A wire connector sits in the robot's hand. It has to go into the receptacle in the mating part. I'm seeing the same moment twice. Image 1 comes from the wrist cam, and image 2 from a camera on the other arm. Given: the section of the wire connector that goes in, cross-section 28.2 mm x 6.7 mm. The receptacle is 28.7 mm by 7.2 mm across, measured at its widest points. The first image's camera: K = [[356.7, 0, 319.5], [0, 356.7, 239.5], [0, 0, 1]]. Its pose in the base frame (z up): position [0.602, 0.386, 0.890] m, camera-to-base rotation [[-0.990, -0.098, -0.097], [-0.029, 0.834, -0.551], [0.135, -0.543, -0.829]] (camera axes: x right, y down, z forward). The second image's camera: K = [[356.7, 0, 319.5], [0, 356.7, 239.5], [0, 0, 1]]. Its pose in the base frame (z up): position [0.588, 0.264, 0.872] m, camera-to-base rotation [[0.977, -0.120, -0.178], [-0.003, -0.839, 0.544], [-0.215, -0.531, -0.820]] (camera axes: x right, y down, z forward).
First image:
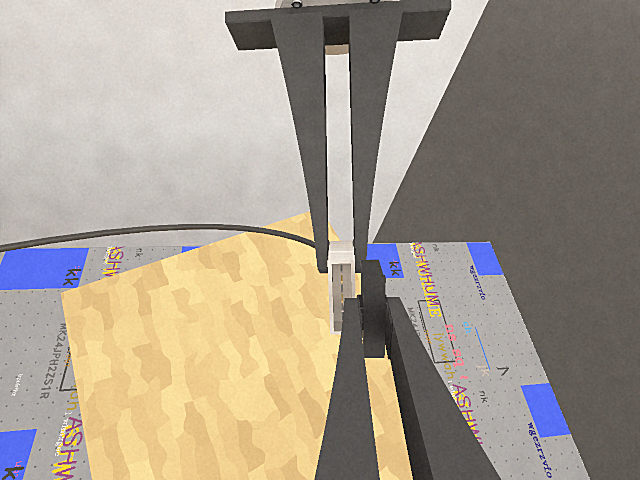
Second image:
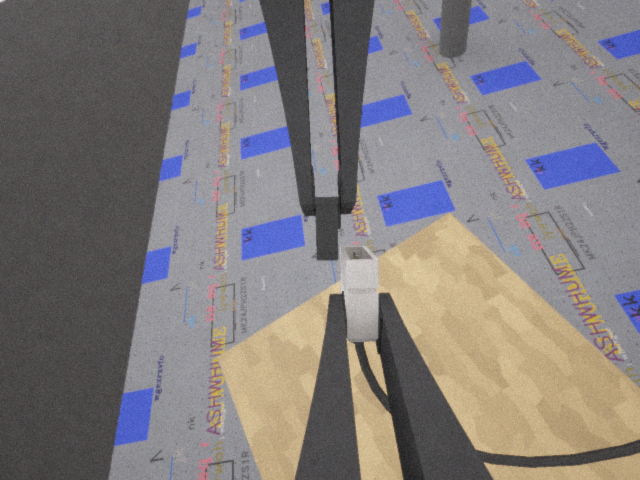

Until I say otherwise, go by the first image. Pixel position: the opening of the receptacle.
(342, 298)
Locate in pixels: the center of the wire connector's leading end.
(369, 294)
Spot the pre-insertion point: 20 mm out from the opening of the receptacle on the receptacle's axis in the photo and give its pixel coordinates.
(342, 325)
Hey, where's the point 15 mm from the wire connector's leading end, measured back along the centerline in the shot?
(373, 312)
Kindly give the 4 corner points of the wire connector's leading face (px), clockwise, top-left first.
(360, 259), (378, 259), (378, 326), (361, 326)
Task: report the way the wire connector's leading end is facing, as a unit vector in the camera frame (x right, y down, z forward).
[0.05, -0.29, 0.96]
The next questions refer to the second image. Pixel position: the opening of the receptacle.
(356, 252)
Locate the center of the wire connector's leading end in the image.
(326, 253)
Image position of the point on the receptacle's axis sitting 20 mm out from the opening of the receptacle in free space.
(356, 194)
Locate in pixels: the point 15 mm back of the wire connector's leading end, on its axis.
(325, 209)
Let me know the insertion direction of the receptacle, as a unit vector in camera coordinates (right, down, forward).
[0.02, 0.99, 0.12]
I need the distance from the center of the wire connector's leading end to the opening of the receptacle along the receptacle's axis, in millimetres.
0.2 mm
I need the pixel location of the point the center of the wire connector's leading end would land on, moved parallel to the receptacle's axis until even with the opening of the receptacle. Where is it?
(326, 253)
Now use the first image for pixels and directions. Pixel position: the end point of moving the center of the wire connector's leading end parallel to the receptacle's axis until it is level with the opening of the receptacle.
(369, 293)
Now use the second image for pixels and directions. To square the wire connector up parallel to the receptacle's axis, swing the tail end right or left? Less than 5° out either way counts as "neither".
neither
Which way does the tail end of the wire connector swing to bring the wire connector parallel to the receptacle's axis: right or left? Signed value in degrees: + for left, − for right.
0
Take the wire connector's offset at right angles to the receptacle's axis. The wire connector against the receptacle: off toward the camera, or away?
toward the camera
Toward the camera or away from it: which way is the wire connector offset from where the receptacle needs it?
Toward
